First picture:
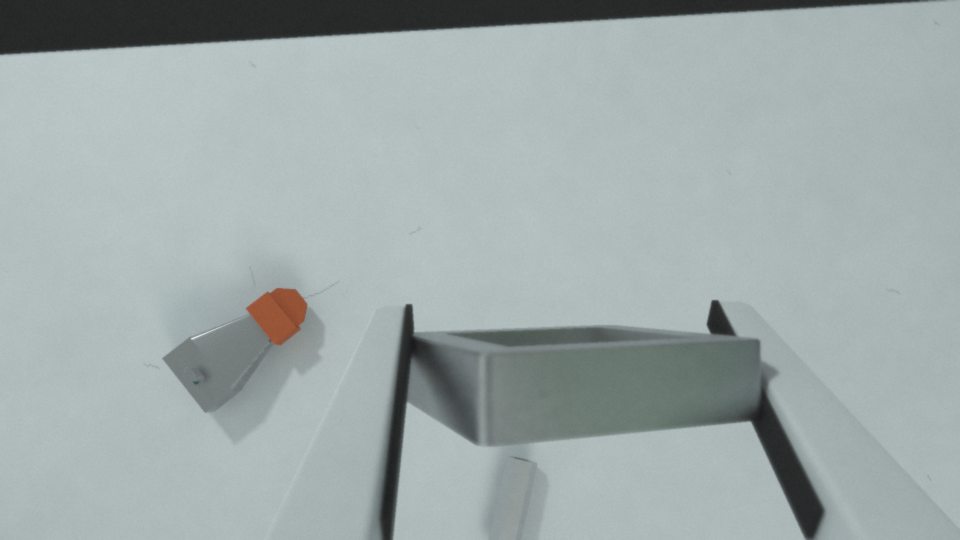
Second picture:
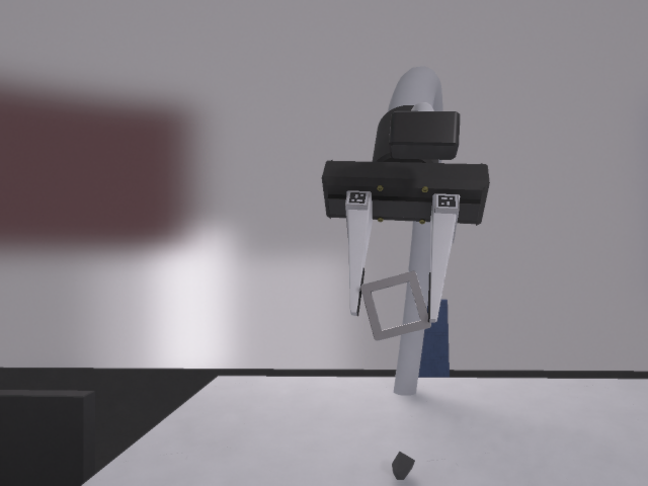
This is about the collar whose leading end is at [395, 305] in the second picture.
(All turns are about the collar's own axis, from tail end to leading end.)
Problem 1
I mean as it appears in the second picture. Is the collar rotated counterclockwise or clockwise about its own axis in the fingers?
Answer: counterclockwise
